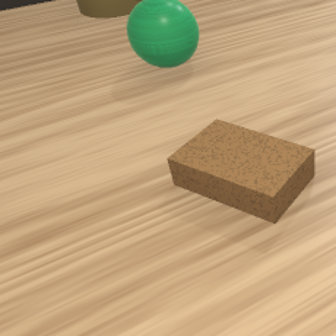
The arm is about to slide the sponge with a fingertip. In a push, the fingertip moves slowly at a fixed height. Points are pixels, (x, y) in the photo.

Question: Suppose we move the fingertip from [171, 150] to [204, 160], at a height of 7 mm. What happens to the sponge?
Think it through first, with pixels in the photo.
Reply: In the photo, it goes mostly right.
The center of mass is at [243, 167]. Projected to the push's height, it's at [244, 172].
The push's line passes through the center of mass.
Pushing right, through the center of mass, slides it with almost no turn.
Answer: It slides along with almost no turn.
